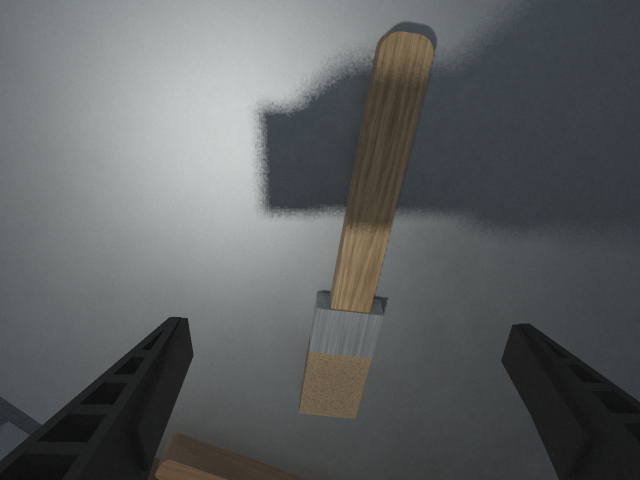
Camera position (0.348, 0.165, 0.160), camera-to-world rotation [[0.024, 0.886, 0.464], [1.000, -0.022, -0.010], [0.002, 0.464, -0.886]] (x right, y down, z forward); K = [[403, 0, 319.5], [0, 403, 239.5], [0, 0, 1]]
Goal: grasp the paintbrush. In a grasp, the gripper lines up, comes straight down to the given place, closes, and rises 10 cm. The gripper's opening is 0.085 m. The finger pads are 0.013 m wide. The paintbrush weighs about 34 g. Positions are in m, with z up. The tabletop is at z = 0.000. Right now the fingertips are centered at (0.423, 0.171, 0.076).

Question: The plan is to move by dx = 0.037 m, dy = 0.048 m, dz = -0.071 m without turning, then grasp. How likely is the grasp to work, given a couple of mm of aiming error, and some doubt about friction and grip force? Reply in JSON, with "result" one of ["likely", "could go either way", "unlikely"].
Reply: {"result": "unlikely"}

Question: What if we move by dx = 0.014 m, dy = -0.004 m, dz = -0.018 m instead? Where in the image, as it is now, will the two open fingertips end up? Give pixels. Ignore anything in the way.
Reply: (203, 330) and (463, 335)

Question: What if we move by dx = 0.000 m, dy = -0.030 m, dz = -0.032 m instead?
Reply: (129, 275) and (380, 280)

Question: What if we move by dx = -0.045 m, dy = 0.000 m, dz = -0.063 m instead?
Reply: (219, 118) and (457, 124)

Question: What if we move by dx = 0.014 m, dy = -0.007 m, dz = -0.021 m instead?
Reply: (196, 327) and (452, 332)

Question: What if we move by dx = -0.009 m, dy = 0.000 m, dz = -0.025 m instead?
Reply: (209, 259) and (478, 265)

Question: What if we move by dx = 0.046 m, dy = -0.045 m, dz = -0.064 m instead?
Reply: (149, 321) and (333, 324)

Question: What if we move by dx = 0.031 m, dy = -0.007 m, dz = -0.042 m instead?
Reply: (216, 325) and (429, 329)
